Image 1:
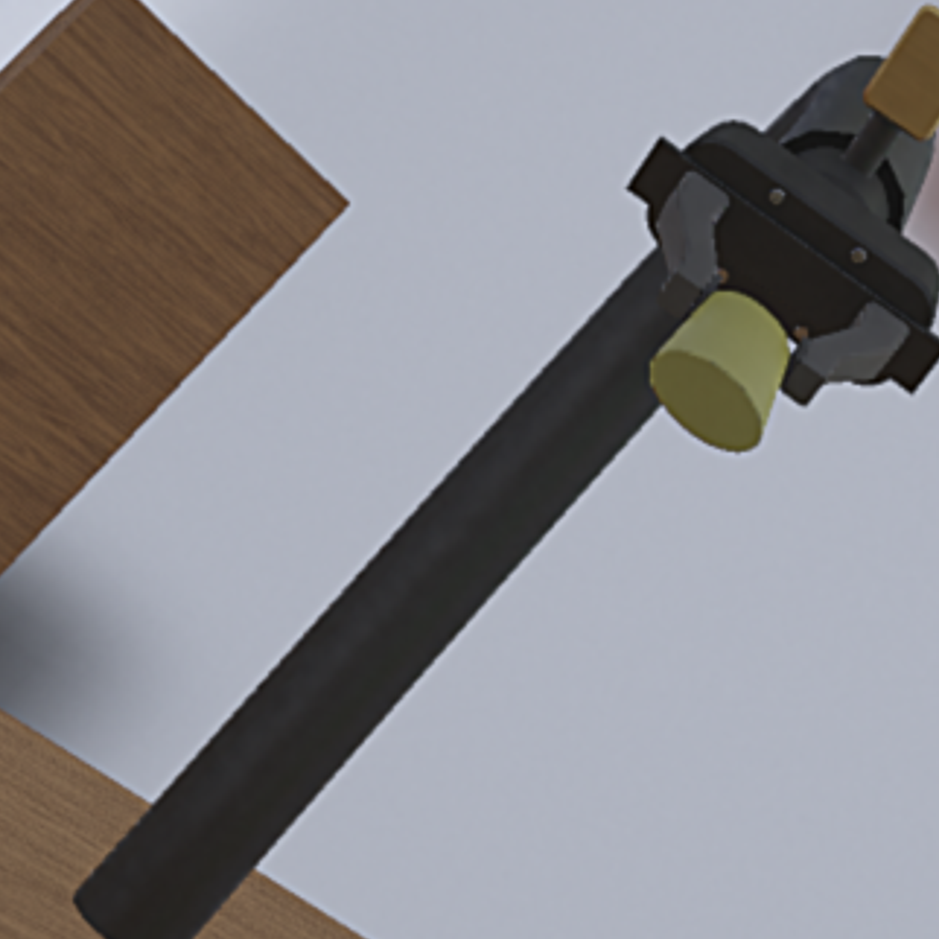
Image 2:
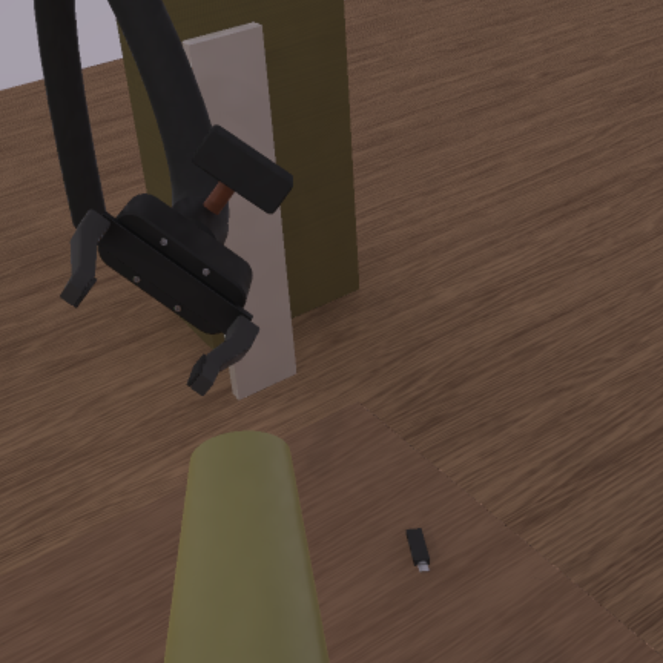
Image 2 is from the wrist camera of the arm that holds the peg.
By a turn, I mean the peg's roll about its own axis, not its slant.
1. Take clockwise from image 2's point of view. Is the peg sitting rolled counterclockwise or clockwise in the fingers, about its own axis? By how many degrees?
counterclockwise, 6°

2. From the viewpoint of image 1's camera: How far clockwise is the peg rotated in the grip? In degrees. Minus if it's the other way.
6

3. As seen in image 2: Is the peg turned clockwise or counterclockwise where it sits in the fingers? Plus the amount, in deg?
counterclockwise, 6°

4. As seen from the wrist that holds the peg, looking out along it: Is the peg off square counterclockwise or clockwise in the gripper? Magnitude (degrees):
counterclockwise, 6°
